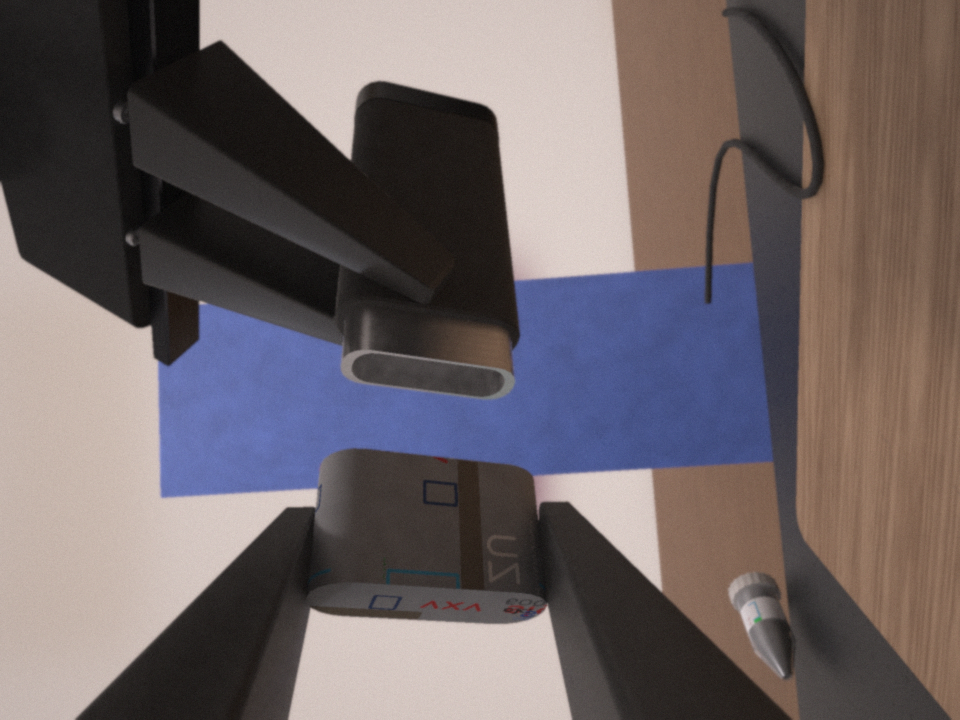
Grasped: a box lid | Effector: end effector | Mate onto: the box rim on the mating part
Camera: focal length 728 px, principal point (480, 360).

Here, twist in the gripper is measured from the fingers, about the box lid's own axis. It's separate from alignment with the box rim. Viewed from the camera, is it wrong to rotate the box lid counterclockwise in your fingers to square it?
No
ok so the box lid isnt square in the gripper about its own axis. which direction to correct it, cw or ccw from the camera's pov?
ccw
